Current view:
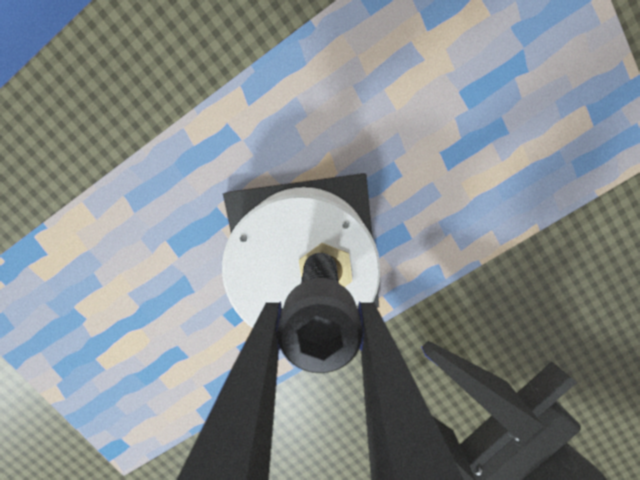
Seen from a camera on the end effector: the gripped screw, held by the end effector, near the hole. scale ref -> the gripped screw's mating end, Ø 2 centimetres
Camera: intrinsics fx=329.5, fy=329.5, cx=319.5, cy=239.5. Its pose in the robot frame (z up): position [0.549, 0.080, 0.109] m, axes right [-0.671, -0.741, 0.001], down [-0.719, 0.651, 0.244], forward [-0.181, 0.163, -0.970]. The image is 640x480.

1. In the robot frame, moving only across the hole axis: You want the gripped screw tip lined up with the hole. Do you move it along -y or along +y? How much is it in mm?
+y, 0.3 mm
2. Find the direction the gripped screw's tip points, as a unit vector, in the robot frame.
[0.00, 0.00, -1.00]
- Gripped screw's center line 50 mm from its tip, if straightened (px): x=319, y=305
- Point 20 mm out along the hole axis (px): x=326, y=283
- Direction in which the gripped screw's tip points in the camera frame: [0.00, -0.24, 0.97]
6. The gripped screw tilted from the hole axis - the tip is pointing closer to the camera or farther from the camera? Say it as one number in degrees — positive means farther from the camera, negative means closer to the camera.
0
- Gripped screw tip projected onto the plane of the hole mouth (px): x=319, y=264
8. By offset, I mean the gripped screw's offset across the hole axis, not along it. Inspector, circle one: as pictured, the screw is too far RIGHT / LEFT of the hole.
Left
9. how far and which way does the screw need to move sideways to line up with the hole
3.4 mm right
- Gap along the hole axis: 6.3 mm
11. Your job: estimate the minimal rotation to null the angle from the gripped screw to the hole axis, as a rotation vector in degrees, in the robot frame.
[0, 0, 0]
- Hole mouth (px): x=325, y=271
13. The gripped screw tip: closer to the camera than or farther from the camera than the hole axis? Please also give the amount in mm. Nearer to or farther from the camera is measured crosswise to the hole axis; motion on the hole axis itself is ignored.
Closer, 4.4 mm
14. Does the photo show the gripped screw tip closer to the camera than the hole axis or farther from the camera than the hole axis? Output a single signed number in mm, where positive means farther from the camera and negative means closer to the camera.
-4.4
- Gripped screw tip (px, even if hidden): x=319, y=268
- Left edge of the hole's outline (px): x=308, y=271
